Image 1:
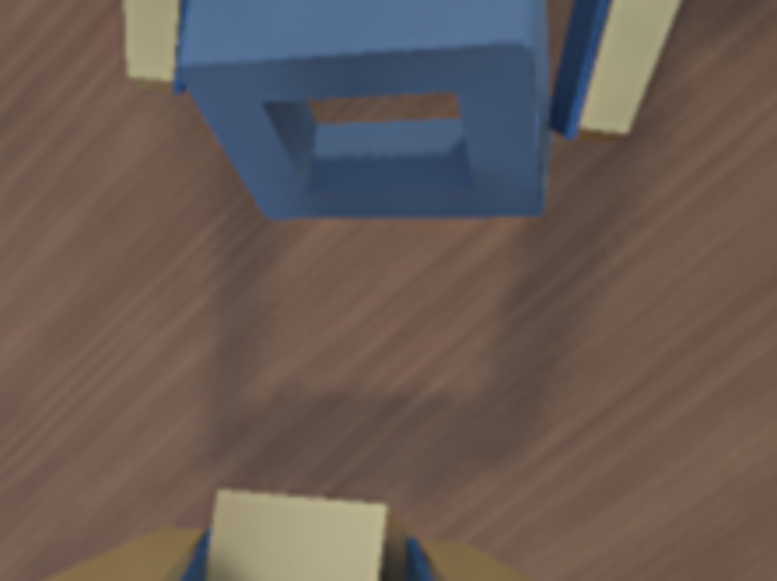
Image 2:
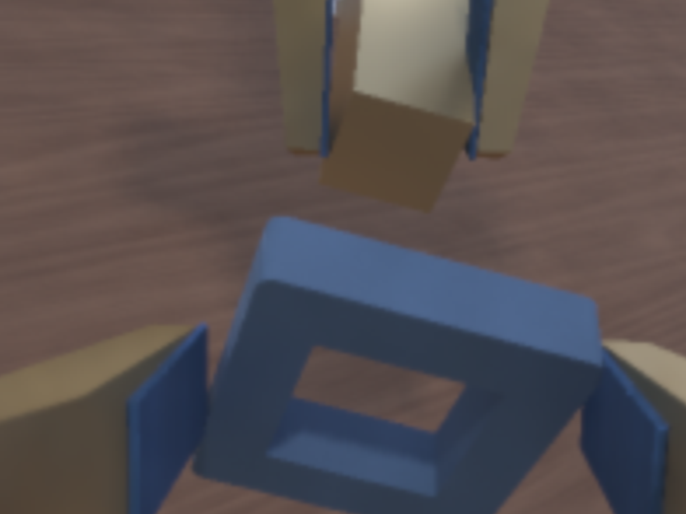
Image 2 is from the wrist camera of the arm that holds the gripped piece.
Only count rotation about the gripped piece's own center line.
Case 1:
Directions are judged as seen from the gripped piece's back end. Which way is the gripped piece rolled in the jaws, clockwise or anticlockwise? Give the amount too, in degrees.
18° clockwise
